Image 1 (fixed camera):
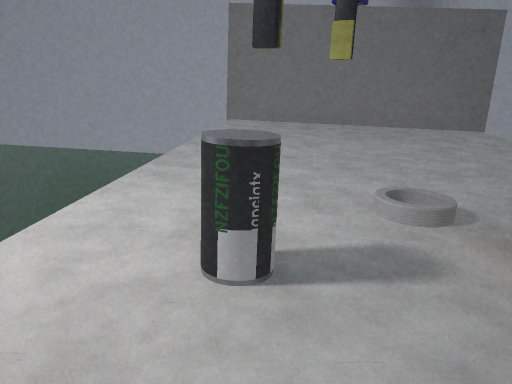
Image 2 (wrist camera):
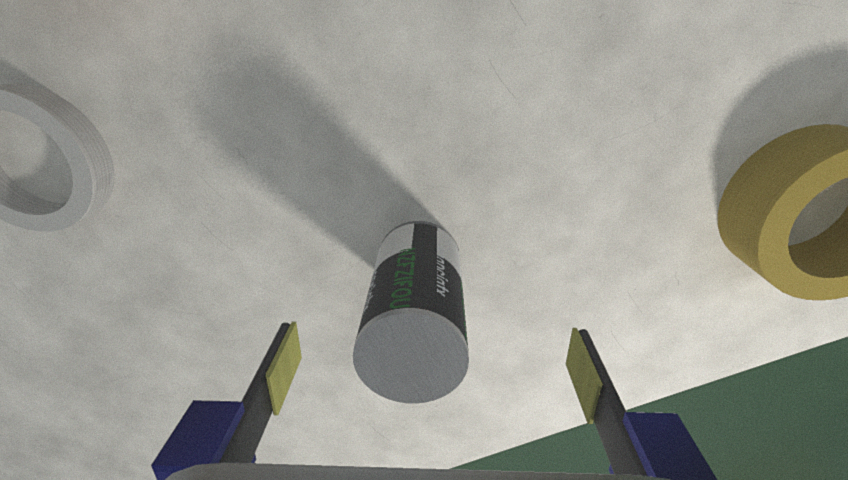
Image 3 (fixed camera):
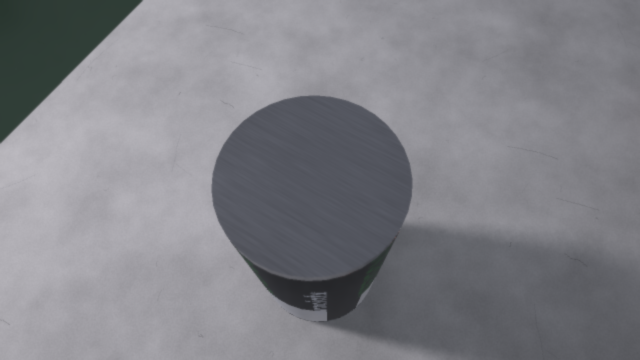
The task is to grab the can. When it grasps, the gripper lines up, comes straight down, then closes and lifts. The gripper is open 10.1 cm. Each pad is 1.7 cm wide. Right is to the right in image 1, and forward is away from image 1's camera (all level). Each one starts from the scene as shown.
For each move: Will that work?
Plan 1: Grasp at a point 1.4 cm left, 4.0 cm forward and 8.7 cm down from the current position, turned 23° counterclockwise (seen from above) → No.
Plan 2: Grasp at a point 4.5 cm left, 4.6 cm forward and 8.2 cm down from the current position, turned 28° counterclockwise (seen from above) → Yes.
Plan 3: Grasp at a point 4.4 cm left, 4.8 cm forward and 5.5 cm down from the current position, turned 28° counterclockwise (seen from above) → No.
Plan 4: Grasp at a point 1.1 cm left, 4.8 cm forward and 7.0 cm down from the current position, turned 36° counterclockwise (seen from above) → No.
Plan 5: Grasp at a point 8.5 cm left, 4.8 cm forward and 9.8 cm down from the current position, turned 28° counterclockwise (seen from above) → No.
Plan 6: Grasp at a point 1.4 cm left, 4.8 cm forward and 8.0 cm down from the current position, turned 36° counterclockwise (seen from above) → No.
